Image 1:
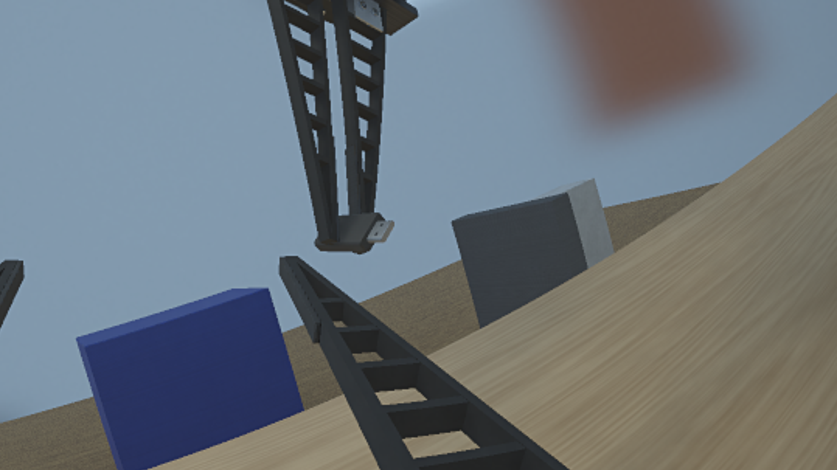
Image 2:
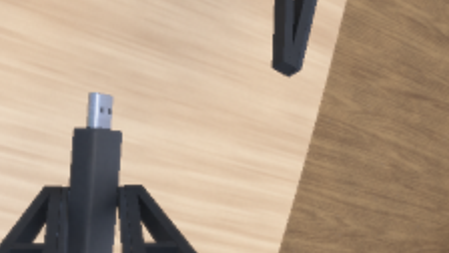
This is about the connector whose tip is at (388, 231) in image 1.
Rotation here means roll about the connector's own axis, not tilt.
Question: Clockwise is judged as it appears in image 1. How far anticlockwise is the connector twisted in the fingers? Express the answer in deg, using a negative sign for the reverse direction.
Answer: -26
